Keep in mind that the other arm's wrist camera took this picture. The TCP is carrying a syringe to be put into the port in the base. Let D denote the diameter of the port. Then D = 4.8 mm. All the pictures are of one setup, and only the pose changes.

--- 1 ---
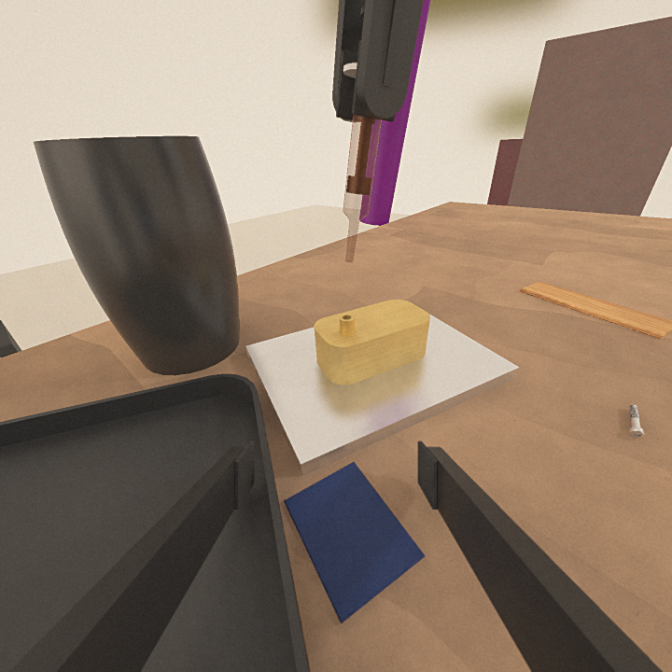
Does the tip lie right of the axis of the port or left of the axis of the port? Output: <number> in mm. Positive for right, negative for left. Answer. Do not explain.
2
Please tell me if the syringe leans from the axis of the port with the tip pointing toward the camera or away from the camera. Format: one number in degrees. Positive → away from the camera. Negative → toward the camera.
-3.6

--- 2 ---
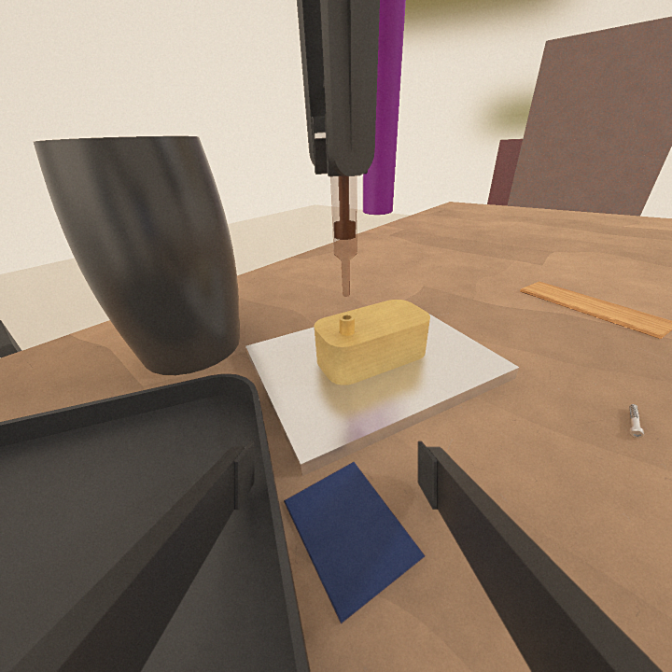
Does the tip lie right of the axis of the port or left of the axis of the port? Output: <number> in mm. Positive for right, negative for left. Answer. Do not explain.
0
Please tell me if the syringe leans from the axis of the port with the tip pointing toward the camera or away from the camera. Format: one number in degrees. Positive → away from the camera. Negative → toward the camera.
0.0

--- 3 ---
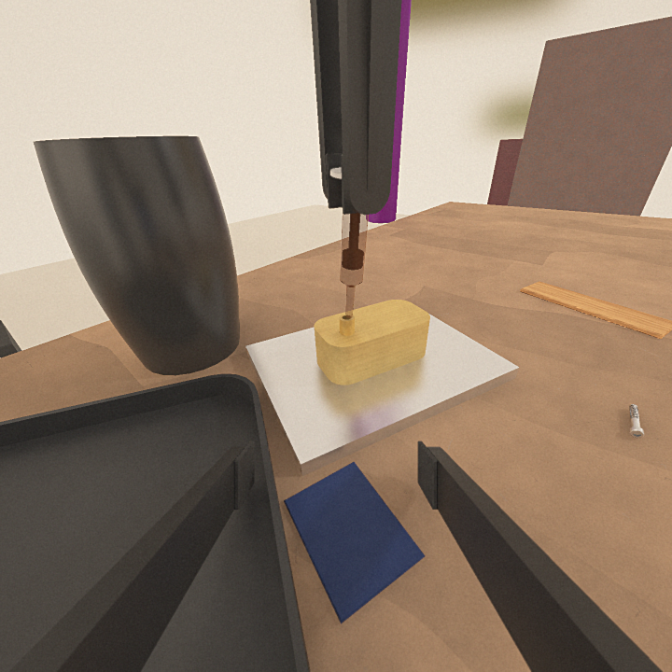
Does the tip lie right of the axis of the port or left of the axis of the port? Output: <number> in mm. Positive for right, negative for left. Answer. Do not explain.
1
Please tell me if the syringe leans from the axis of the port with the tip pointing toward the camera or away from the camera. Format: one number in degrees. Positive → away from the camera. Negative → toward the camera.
6.9

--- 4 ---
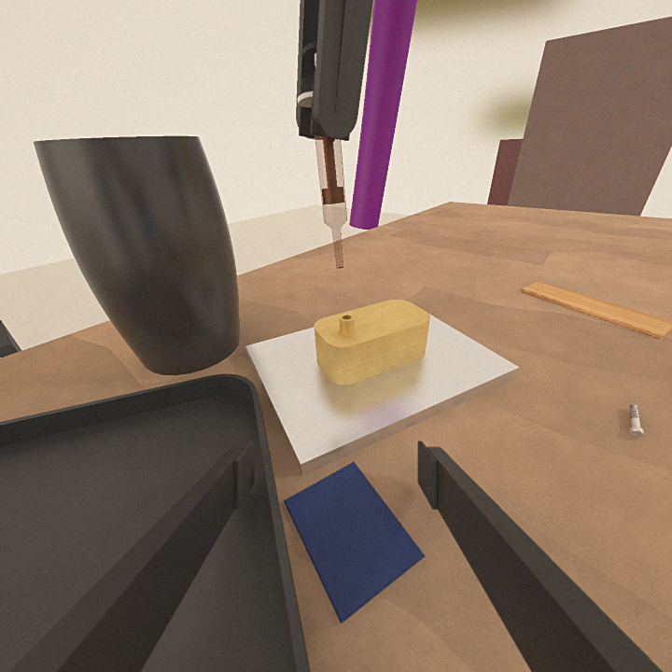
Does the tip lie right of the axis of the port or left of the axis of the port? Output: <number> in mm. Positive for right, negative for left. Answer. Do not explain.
-3
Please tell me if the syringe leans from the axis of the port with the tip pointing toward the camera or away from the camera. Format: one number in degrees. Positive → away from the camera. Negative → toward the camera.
-11.1

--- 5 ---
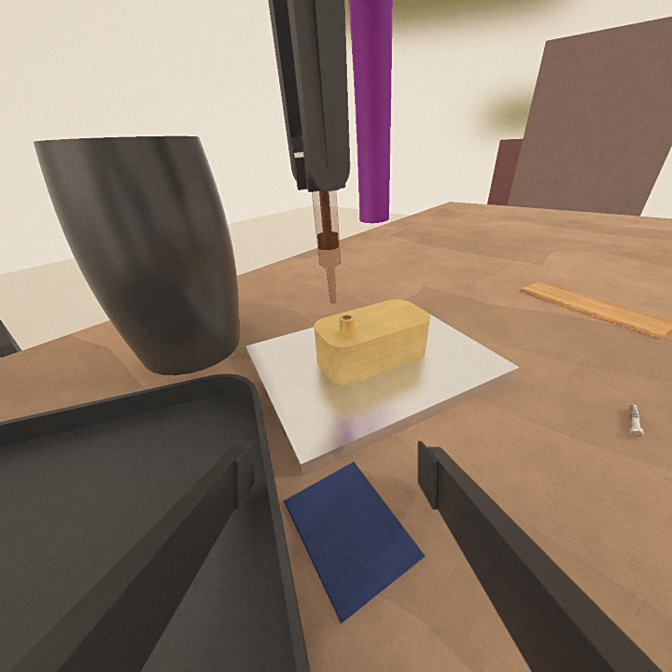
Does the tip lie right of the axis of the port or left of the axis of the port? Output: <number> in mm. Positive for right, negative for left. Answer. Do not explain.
-6
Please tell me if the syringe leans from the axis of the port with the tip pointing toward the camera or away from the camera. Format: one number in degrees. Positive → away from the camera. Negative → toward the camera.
-1.4

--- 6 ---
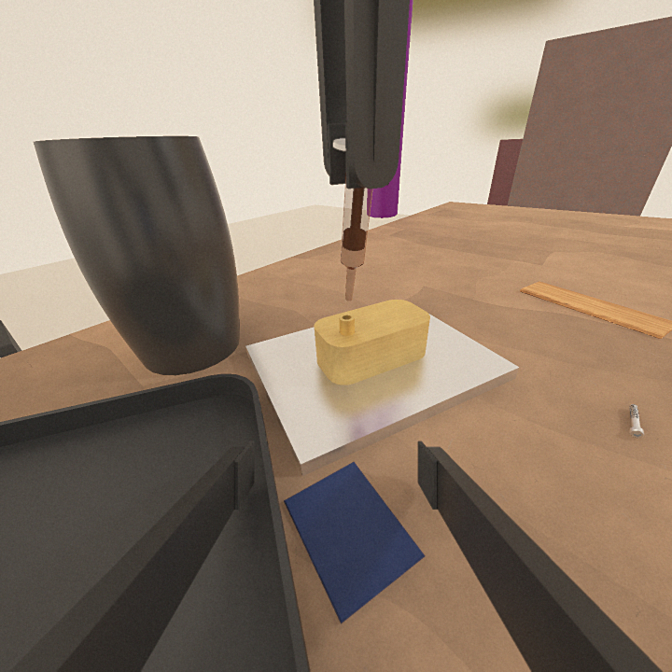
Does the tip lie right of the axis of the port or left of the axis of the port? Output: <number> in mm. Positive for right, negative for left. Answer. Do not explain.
1
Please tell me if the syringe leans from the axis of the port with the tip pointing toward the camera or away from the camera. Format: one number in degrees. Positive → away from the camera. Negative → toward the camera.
10.6
